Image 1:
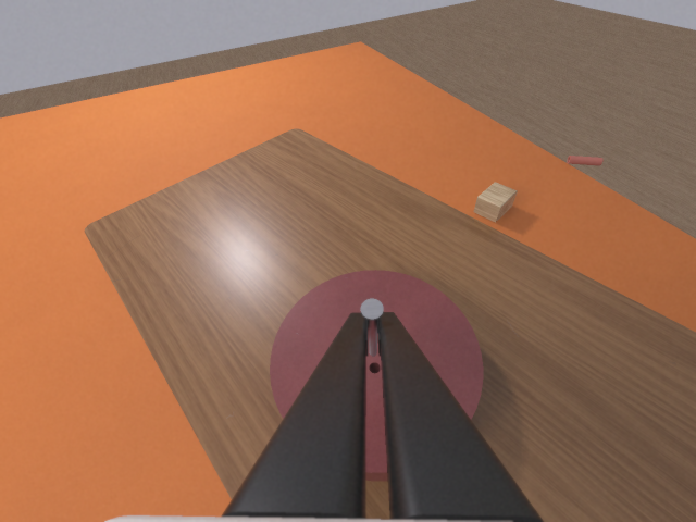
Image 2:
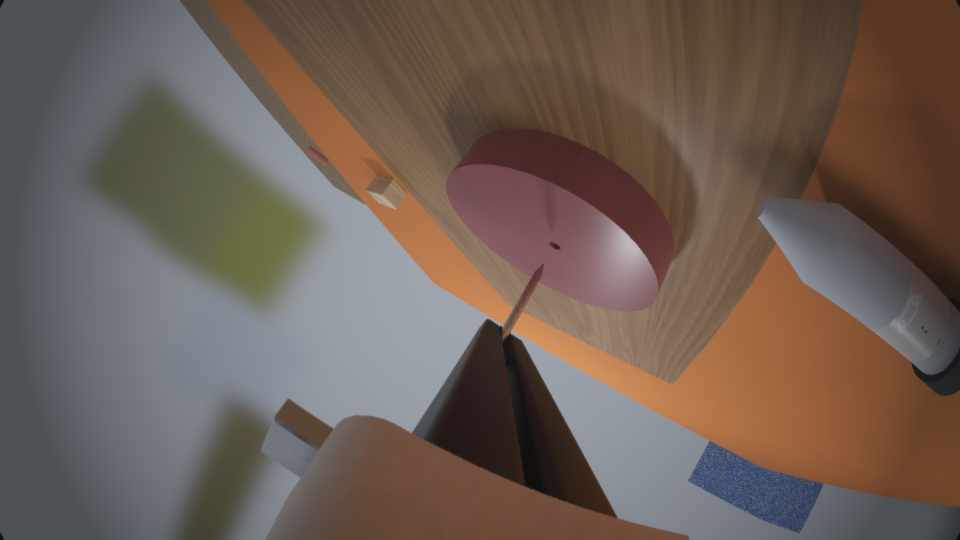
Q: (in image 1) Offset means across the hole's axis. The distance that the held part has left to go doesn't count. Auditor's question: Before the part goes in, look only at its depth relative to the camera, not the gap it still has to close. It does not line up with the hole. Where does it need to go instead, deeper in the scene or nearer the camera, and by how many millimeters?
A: Nearer the camera, 2.0 mm
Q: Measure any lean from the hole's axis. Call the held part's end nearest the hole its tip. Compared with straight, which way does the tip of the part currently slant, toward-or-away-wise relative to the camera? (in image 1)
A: Away from the camera
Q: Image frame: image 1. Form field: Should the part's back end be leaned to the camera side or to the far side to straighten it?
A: The back end should be leaned 6° to the far side.
